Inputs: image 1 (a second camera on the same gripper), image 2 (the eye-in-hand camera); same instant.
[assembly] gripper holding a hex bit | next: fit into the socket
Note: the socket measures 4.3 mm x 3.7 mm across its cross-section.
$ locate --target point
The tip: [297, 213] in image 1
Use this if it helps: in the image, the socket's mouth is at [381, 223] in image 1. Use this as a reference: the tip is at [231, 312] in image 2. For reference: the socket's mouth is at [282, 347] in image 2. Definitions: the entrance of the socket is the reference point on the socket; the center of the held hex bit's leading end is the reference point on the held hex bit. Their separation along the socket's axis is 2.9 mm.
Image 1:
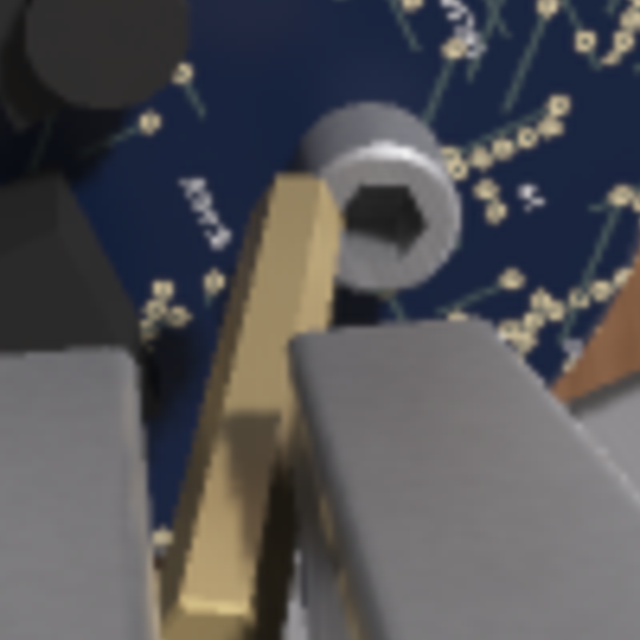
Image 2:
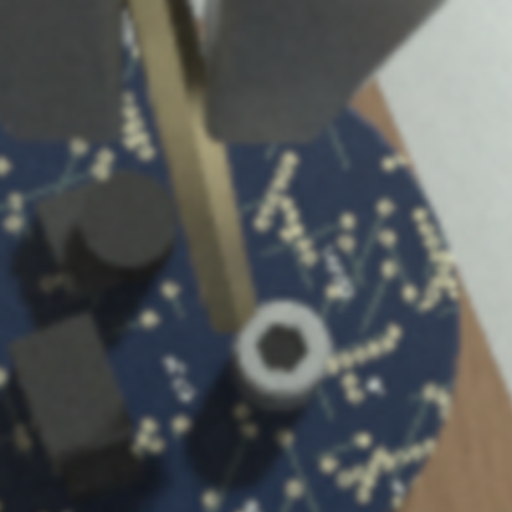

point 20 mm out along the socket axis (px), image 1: [437, 416]
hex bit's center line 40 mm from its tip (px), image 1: [236, 523]
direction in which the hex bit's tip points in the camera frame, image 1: [0.14, -0.18, 0.97]
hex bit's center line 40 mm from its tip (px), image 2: [171, 57]
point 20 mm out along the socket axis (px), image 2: [298, 280]
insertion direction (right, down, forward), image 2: [0.00, 0.14, 0.99]
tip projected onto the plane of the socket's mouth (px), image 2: [229, 321]
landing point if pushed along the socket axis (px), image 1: [291, 189]
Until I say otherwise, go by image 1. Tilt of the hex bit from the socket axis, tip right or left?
right
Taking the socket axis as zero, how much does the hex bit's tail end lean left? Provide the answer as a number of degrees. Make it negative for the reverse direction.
5.6
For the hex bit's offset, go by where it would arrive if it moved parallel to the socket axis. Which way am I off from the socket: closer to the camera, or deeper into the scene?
Closer to the camera.
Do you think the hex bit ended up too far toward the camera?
Yes
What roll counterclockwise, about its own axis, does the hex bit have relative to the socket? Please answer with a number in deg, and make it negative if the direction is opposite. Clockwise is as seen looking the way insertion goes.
0.5
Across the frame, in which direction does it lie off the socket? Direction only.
left
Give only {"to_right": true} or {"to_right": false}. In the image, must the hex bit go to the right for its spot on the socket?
{"to_right": true}
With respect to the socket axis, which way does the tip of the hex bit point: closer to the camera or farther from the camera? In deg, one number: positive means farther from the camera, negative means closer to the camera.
9.5
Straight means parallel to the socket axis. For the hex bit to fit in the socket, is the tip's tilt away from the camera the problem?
Yes
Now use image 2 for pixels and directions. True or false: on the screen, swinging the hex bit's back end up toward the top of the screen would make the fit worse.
True
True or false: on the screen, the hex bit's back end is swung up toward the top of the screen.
True
